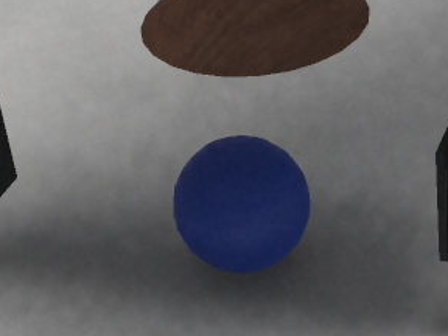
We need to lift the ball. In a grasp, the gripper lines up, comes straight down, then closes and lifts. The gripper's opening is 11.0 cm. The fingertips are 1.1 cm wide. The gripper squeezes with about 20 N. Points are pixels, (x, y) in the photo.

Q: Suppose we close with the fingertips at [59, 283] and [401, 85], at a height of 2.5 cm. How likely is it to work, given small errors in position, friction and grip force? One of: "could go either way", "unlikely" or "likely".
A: could go either way
